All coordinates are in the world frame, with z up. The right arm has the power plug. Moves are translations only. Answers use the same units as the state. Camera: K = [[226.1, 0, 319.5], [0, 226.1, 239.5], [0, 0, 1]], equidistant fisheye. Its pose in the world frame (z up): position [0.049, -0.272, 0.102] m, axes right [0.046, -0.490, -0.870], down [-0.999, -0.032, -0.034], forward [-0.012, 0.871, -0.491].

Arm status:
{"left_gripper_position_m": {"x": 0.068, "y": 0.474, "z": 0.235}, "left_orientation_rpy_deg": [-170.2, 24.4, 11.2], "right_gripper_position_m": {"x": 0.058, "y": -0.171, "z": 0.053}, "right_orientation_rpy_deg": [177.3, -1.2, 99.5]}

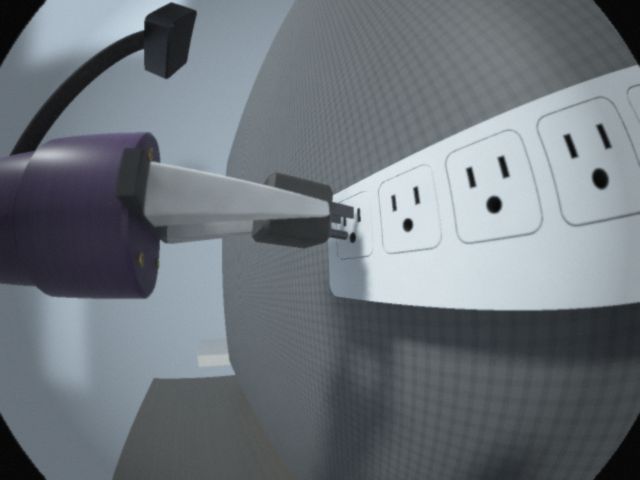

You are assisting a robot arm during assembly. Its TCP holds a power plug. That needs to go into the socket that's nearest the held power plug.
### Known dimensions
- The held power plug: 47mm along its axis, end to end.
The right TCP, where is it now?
{"x": 0.058, "y": -0.171, "z": 0.053}
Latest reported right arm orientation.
[177.3, -1.2, 99.5]
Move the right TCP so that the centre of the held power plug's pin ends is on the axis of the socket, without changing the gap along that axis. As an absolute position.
{"x": 0.057, "y": -0.172, "z": 0.053}
